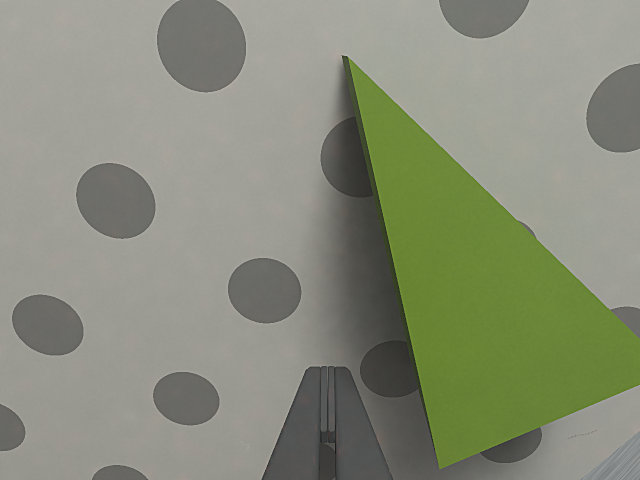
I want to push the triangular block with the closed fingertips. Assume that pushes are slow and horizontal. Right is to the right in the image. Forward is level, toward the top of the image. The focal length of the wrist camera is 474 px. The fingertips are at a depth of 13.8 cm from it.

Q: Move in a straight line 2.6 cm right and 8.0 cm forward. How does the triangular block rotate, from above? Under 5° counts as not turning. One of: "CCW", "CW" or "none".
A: CW

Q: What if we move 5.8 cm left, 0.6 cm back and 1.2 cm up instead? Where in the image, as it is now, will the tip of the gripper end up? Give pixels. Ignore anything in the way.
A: (117, 414)
